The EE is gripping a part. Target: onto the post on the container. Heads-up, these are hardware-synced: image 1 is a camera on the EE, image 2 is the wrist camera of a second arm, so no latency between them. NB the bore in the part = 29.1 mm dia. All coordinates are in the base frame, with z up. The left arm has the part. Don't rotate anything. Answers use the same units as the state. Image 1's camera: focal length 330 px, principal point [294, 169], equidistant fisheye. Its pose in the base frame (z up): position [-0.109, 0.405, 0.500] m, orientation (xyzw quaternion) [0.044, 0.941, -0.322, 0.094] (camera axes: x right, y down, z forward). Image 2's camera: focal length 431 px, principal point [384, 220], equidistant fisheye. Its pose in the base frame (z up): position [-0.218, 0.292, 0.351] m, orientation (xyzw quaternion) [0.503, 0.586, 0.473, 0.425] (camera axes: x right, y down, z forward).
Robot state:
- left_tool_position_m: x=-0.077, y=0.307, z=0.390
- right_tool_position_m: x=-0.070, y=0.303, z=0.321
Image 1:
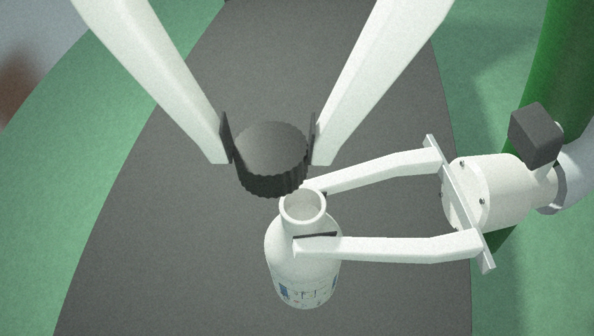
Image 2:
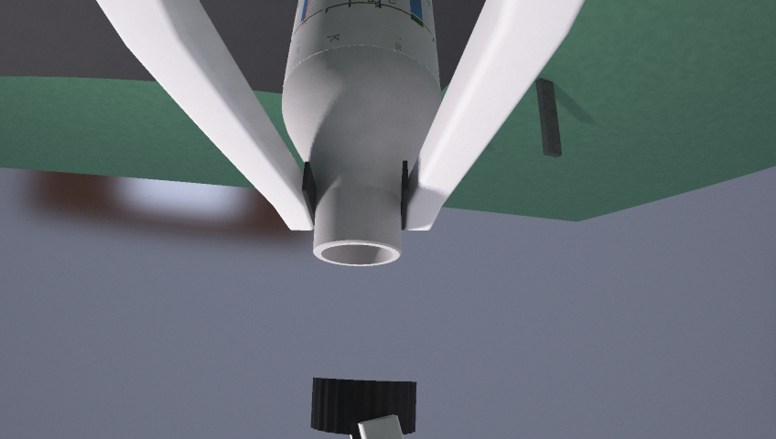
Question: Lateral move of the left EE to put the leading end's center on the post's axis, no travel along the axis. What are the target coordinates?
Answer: x=-0.091, y=0.303, z=0.388
